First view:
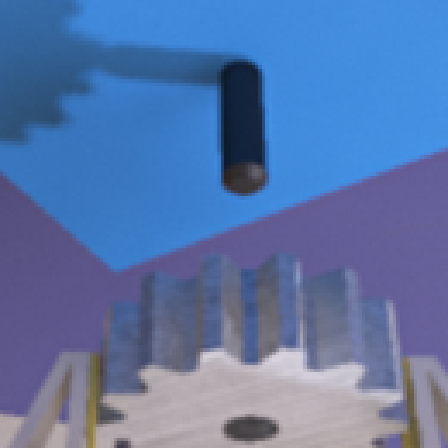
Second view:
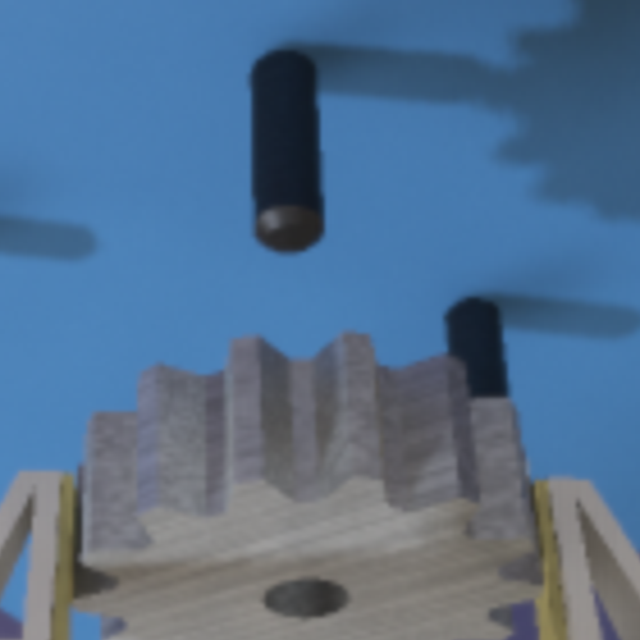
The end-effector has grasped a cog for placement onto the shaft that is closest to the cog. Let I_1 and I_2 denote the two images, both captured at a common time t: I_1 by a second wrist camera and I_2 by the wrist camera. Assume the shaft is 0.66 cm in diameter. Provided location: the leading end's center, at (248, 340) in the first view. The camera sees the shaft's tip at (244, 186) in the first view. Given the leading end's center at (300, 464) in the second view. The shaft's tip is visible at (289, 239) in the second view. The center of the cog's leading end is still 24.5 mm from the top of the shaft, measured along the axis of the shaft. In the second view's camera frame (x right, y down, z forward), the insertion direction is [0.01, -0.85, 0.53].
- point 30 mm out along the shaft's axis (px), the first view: (251, 375)
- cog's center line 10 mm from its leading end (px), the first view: (250, 410)
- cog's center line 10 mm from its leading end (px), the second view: (305, 571)
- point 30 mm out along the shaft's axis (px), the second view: (300, 525)
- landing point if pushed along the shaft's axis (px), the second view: (291, 235)
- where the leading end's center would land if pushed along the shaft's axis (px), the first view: (243, 189)
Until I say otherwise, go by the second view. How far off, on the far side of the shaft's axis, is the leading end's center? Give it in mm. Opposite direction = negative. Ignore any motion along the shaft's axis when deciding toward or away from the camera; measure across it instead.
-1
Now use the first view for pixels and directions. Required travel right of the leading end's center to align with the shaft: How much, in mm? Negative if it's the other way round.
0
